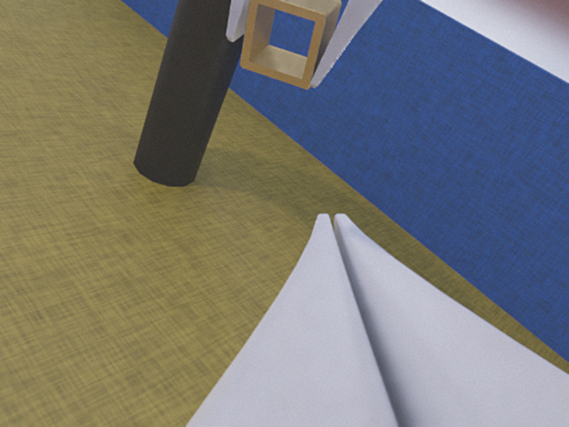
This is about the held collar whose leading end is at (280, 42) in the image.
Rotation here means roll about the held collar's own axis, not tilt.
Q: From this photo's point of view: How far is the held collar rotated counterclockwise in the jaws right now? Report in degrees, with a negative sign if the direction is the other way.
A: 11

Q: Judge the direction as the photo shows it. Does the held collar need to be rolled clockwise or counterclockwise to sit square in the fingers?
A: Clockwise

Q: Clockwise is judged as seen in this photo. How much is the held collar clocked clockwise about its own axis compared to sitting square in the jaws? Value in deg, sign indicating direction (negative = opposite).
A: -11

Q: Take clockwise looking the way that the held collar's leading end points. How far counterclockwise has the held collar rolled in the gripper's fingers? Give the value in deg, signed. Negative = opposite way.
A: -11
